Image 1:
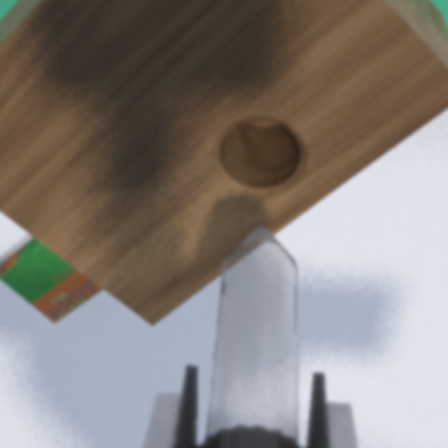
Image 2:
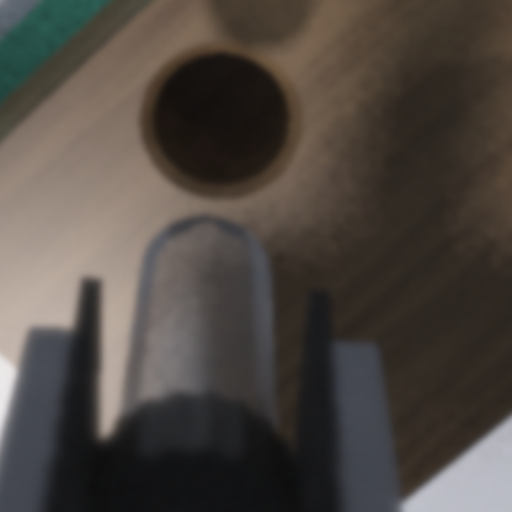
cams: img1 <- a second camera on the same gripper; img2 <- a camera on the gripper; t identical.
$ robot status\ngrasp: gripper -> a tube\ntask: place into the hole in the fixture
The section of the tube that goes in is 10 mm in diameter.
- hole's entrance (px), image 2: (221, 122)
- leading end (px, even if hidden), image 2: (206, 236)
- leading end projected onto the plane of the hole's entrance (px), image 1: (265, 141)
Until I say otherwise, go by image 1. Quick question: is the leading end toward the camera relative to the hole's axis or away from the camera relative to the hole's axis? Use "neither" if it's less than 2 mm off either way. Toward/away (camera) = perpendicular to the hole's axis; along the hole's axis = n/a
toward
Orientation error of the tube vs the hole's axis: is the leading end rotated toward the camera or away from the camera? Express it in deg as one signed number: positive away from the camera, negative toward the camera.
+2
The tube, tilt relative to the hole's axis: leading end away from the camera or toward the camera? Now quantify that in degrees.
away, 2°
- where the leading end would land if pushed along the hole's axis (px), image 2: (210, 153)
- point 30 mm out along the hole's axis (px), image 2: (218, 217)
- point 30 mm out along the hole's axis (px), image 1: (253, 272)
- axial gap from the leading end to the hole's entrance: 25 mm
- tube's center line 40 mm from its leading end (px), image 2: (195, 463)
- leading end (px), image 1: (262, 234)
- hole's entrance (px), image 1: (259, 157)
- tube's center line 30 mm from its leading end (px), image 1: (254, 382)
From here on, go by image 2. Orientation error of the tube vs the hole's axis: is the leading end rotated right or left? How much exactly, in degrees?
0°
